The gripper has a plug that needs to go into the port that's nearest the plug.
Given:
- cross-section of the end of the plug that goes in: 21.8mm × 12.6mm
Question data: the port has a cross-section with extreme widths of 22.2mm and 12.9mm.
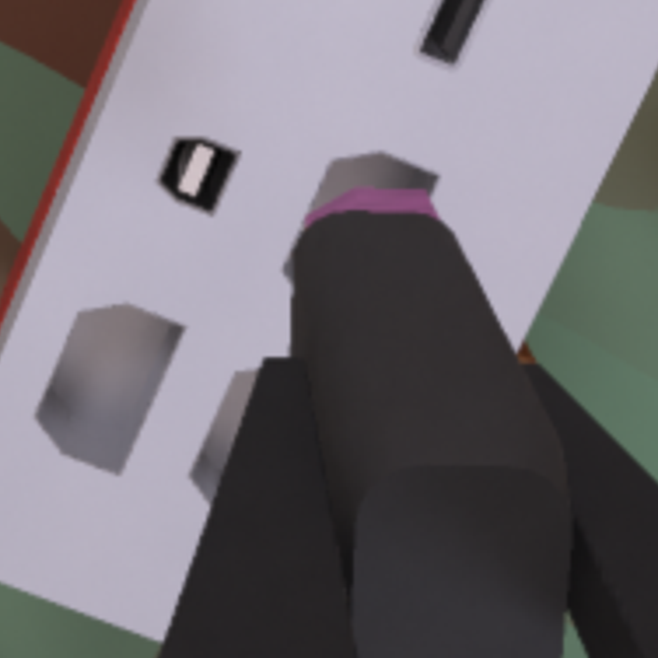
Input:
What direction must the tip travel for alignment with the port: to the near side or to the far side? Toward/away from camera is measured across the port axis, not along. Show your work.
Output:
Tip at [360, 283], port at [354, 235]
Gap along the axis ≈ 22.7 mm
Pushed straight in, it lands at [336, 204]
Its miss has a component of 34.4 px to the near side
Scale that way ≈ 7.57 px/mm
Offset = 34.4 / 7.57 = 4.5 mm
So: Far side
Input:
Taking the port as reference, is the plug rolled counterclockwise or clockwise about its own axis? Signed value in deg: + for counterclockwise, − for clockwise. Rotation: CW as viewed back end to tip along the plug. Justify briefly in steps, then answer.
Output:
Across its tip, its midline runs from [302, 282] to [419, 284]
Matched to the port, that would run from [306, 262] to [414, 304]
So it's rolled about 21° counterclockwise
So: 21
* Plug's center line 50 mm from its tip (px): [458, 608]
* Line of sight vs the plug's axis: 26°
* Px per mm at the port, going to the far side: 7.5
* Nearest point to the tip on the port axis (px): [381, 318]
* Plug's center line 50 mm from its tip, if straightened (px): [456, 602]
